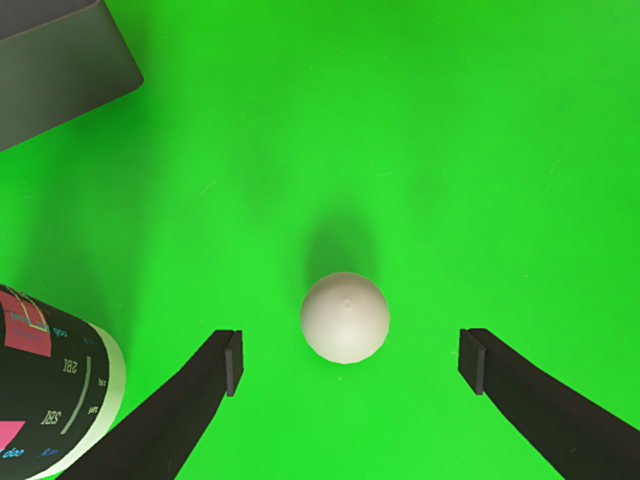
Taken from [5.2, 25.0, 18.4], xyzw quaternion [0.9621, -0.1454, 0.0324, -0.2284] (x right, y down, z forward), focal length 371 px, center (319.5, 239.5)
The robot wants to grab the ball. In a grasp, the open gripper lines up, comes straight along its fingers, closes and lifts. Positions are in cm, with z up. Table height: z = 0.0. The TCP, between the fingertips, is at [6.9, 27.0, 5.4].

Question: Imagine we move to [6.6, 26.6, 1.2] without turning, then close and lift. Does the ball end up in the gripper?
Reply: No.

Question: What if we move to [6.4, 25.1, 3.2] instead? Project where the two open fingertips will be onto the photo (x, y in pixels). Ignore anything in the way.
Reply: [253, 412] and [451, 411]

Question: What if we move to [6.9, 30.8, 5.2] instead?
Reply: [224, 255] and [412, 254]

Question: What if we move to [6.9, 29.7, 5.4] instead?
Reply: [228, 277] and [424, 276]
